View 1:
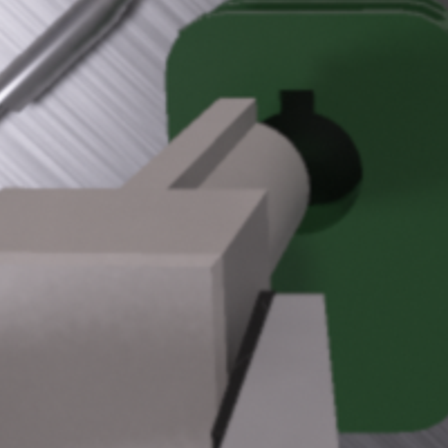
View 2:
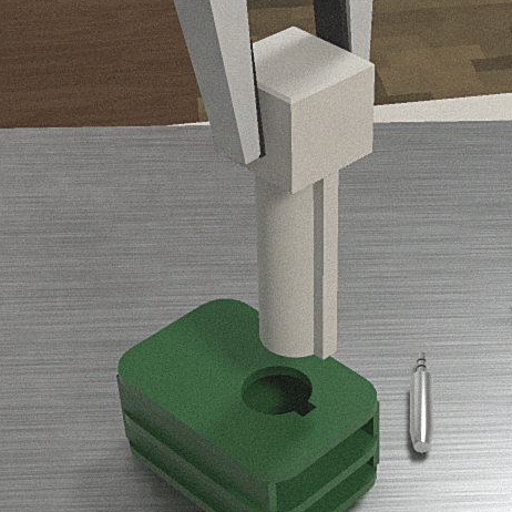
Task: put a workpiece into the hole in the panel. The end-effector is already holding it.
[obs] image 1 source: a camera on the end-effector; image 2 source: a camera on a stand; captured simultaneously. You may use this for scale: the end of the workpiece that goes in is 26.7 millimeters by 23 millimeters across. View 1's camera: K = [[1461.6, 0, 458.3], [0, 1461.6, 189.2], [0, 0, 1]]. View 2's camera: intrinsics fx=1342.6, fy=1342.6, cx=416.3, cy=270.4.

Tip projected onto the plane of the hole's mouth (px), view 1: (257, 161)
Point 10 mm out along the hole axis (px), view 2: (275, 367)
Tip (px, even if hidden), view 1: (242, 185)

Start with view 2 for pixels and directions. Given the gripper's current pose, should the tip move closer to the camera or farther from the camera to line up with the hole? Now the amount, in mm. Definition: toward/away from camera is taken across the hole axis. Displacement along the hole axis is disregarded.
3.4 mm closer

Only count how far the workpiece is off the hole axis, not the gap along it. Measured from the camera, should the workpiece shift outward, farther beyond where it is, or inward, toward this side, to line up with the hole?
Inward

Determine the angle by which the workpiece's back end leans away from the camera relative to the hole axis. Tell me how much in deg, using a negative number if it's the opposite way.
1
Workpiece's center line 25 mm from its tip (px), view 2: (295, 274)
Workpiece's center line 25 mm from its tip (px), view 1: (212, 223)
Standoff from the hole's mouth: 19.3 mm
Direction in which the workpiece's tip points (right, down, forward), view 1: [0.04, -0.23, 0.97]
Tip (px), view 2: (295, 336)
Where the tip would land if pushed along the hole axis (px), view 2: (298, 381)
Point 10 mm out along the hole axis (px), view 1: (293, 185)
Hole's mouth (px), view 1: (299, 173)
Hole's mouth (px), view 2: (276, 389)

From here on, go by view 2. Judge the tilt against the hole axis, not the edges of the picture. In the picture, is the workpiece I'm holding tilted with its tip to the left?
Yes

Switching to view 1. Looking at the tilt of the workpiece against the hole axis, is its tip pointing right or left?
Right

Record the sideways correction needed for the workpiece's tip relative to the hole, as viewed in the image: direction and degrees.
Left, 2°
